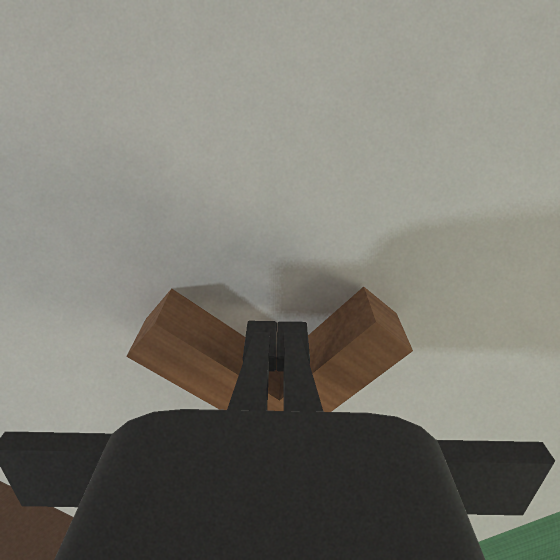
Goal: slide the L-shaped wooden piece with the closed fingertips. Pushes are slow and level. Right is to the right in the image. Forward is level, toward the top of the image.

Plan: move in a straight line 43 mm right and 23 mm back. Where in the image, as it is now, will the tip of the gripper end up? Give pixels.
(381, 372)

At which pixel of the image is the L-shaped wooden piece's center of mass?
(272, 364)

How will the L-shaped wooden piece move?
It slides, and turns clockwise by about 35° (seen from above).

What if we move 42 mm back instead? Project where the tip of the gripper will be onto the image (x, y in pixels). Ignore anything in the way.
(277, 404)

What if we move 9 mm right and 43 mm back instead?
(297, 405)
